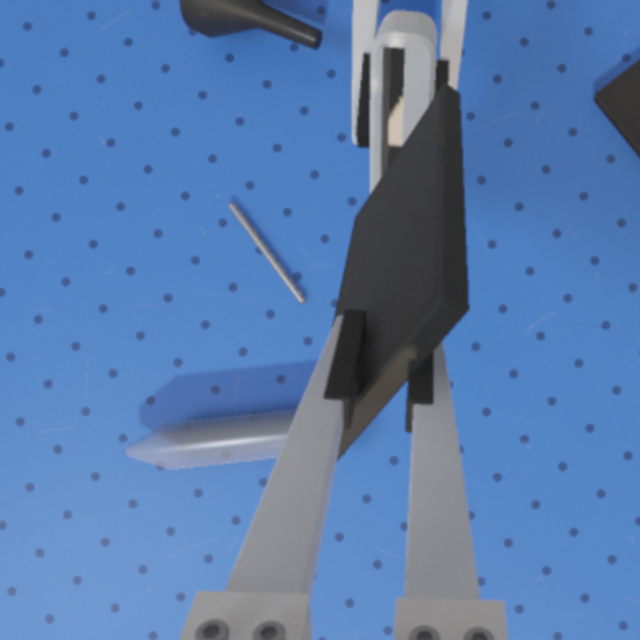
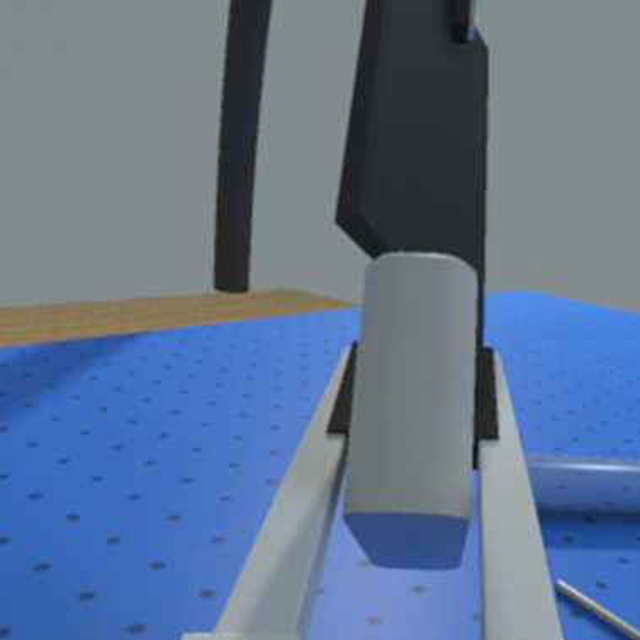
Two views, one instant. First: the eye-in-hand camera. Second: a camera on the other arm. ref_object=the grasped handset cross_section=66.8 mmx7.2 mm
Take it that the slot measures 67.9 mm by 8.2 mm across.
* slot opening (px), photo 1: (391, 139)
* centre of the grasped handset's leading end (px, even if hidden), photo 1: (404, 158)
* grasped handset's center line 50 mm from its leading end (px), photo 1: (397, 219)
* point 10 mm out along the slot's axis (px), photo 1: (390, 146)
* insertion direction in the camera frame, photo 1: [-0.03, -0.59, 0.80]
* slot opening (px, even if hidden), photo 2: (437, 330)
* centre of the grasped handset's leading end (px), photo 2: (418, 294)
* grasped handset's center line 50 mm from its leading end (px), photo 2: (427, 160)
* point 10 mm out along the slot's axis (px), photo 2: (438, 297)
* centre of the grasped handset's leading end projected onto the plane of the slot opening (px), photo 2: (415, 334)
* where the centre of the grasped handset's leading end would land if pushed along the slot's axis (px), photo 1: (405, 148)

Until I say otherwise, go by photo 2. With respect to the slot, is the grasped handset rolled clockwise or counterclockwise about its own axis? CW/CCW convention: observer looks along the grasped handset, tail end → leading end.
clockwise

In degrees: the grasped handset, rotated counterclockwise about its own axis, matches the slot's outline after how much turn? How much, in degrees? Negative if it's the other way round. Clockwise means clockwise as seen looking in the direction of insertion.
30

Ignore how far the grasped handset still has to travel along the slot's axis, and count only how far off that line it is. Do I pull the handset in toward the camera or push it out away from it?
Pull it in toward the camera, 4 mm.

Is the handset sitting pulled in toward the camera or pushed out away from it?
Pushed out away from the camera, 4 mm.

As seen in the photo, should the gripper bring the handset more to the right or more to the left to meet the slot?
It should bring it more to the right.

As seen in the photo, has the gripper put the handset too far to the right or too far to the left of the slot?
It has put it too far to the left.

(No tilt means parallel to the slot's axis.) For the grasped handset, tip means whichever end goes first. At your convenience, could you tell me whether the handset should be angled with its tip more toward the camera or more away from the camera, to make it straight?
Away

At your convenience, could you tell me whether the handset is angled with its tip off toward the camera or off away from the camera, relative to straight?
Toward

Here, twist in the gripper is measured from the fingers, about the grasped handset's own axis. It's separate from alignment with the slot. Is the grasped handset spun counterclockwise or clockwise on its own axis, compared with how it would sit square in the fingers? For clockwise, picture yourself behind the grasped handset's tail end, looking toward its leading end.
clockwise
